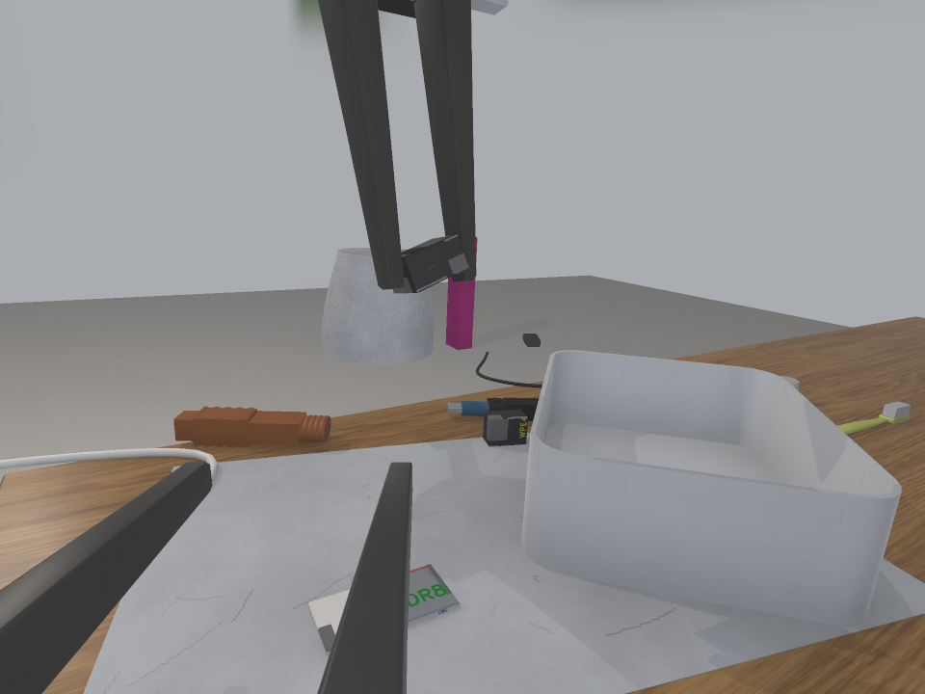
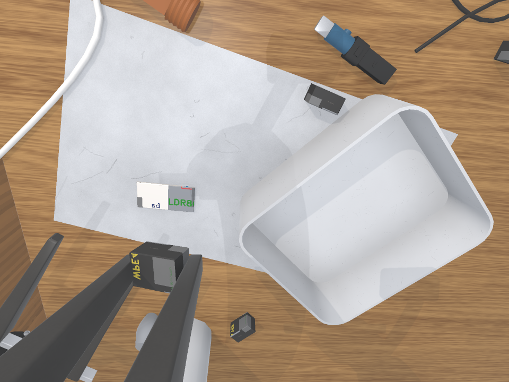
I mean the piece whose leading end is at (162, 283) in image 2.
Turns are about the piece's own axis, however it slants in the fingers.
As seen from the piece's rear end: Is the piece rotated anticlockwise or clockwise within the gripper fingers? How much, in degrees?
Clockwise, 17.4 deg
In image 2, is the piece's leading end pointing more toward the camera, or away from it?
Away
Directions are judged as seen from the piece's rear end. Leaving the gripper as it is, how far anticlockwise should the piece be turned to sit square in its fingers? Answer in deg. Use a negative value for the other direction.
17.4
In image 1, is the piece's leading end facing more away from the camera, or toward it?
Toward
